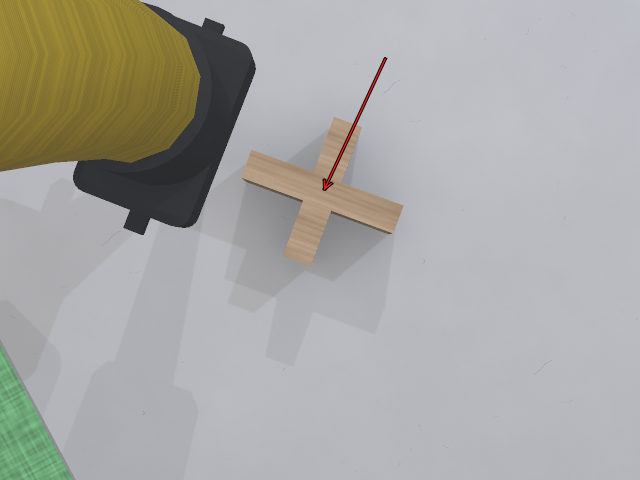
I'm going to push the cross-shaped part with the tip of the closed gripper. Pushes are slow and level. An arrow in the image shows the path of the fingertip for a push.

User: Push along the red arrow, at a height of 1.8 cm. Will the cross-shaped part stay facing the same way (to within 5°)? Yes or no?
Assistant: Yes
